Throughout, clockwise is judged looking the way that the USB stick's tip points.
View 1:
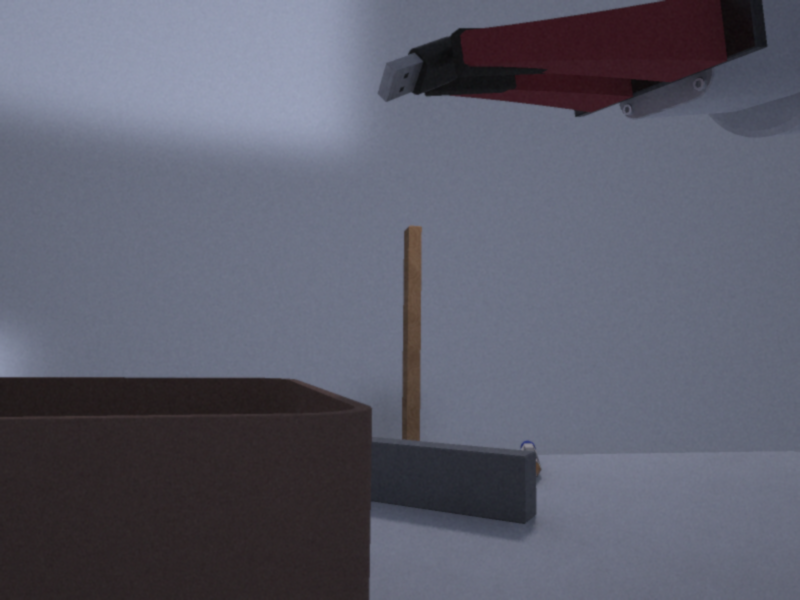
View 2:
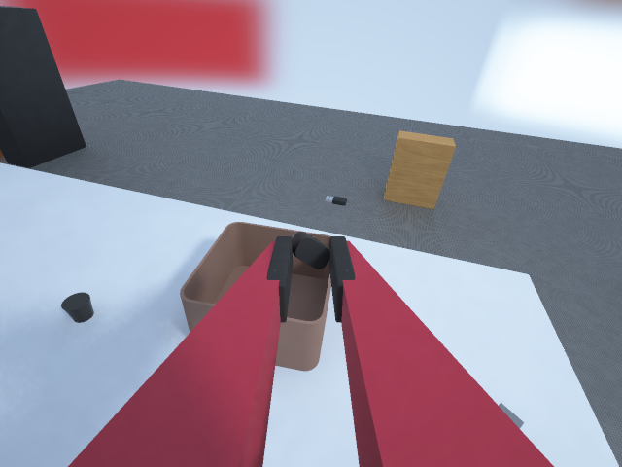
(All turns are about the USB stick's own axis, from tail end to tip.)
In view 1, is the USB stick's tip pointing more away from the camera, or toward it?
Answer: Toward
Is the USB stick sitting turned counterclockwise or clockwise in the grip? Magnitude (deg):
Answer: Clockwise, 31°
